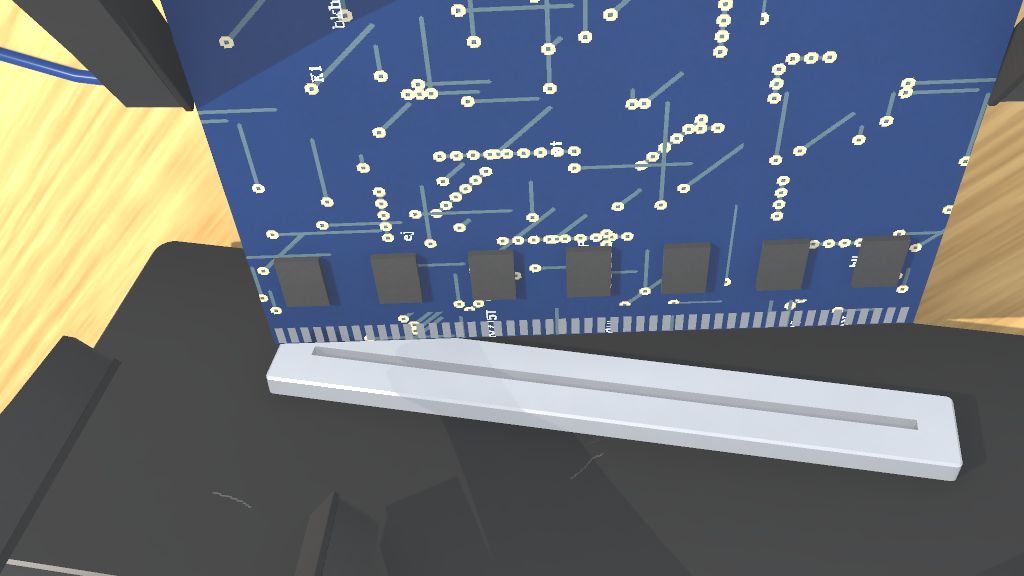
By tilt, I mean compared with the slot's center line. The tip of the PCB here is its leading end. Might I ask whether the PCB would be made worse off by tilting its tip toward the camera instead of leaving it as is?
No
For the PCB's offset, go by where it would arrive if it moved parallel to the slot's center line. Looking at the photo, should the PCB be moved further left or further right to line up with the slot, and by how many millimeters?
Further right, 2.8 mm
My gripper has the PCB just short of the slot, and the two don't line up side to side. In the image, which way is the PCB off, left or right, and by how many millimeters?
Left, 2.8 mm
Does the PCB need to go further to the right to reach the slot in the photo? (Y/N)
Y
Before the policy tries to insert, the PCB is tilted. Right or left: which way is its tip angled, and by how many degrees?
Right, 2 degrees
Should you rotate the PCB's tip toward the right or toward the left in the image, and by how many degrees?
Toward the left, 2°
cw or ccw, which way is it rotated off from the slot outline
ccw
